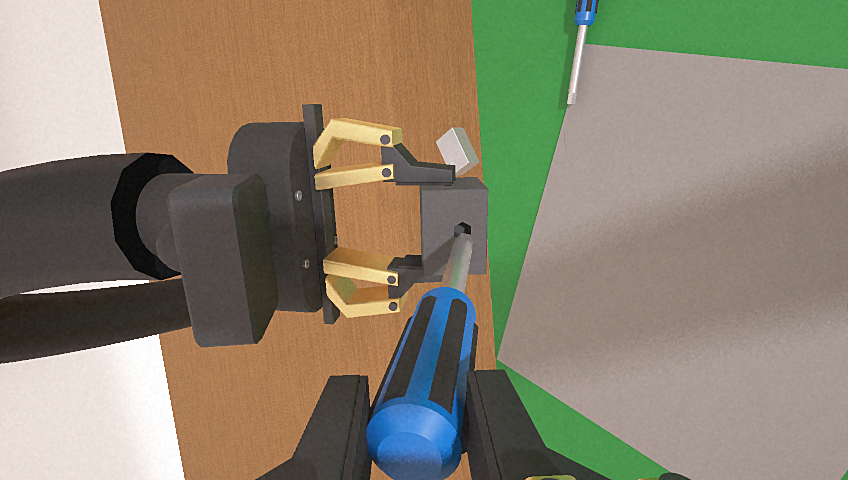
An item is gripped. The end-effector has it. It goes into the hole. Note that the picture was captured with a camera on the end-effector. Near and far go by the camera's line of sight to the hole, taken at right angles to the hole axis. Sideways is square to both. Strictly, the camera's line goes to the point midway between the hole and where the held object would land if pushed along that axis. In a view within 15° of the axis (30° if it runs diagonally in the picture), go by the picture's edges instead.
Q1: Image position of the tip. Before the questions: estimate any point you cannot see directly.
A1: (464, 240)
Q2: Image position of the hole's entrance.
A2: (462, 231)
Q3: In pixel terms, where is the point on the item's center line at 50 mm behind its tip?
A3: (453, 285)
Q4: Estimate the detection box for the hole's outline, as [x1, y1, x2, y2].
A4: [454, 222, 470, 239]
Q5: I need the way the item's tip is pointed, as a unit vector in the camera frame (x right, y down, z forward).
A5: [0.16, -0.29, 0.94]
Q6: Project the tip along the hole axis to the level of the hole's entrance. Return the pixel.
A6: (462, 235)
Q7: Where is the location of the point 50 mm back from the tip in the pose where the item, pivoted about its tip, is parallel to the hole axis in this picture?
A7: (483, 286)
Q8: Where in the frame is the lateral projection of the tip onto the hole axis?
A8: (464, 236)
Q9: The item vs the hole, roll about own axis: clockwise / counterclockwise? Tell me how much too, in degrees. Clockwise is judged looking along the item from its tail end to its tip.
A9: counterclockwise, 19°
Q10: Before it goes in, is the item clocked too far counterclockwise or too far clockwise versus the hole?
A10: counterclockwise
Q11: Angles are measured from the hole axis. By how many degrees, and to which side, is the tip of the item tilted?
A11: 10° to the right
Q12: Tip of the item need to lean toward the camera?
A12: Yes
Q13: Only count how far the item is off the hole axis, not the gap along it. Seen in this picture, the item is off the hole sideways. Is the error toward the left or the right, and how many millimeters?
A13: Toward the left, 0.9 mm
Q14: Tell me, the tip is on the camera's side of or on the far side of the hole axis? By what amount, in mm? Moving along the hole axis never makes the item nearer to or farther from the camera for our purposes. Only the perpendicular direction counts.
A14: far side, 2.0 mm
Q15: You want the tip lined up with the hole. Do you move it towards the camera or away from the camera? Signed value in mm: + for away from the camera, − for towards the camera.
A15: -2.0
